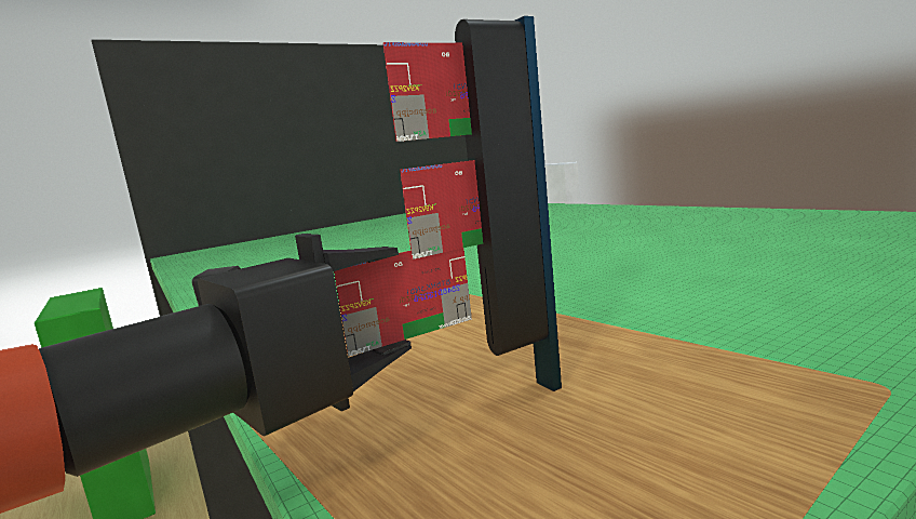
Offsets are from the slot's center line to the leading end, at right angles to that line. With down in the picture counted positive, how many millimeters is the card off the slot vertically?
-20 mm
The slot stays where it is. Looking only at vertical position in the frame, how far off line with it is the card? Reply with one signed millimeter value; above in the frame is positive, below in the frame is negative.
+20 mm
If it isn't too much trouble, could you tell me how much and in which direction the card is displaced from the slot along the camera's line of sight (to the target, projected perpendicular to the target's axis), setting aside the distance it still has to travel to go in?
5 mm toward the camera
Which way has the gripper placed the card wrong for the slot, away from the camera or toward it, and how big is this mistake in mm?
Toward the camera, 5 mm.
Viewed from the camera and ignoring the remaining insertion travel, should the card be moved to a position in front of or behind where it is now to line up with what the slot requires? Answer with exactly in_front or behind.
behind
